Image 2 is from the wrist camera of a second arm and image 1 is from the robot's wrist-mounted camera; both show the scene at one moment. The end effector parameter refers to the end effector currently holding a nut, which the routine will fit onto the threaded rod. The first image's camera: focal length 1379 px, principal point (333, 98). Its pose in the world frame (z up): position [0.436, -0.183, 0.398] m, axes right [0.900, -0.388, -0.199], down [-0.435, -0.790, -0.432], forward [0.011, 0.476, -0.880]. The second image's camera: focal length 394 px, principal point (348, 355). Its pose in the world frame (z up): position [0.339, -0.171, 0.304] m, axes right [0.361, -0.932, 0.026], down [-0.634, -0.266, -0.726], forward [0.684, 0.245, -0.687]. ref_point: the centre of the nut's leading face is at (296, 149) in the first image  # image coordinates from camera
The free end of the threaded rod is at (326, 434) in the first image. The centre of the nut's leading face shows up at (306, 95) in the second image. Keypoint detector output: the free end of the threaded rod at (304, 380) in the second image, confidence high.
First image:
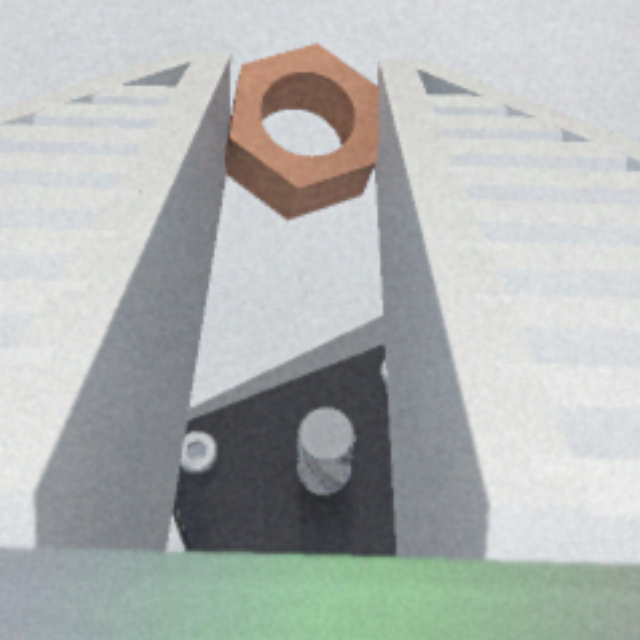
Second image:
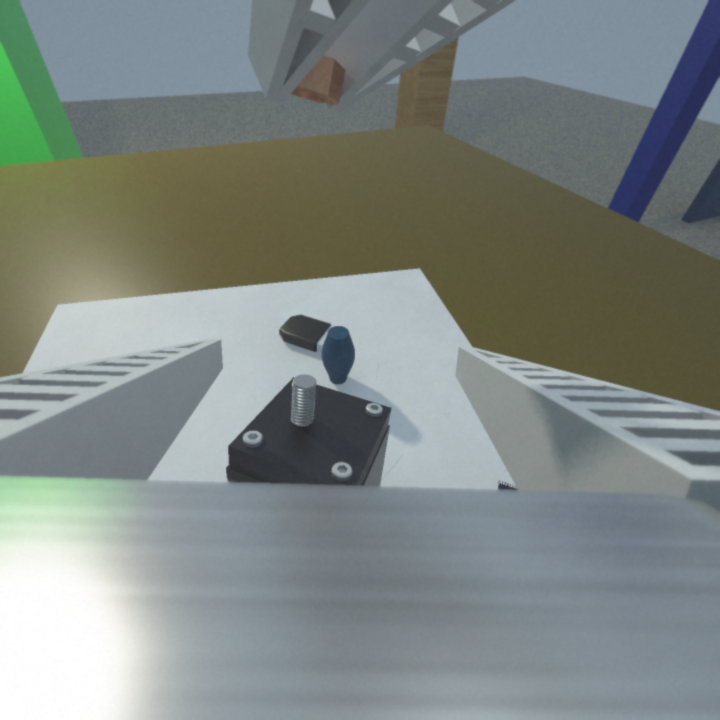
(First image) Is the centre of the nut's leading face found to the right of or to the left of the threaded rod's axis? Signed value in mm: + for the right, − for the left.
-4.5

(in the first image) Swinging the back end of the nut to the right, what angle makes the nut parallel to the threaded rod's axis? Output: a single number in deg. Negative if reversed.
-8.5

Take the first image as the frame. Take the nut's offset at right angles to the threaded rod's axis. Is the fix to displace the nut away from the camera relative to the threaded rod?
No
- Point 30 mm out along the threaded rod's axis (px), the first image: (331, 354)
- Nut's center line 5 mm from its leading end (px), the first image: (305, 123)
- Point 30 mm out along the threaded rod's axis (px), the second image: (310, 294)
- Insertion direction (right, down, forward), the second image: [-0.11, 0.86, 0.50]
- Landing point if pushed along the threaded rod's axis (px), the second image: (292, 383)
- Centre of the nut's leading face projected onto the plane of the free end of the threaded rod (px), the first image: (294, 426)

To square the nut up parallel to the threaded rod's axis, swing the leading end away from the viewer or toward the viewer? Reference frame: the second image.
Away

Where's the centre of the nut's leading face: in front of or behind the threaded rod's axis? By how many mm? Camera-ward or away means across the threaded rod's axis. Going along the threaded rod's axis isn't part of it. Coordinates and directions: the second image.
2.2 mm in front
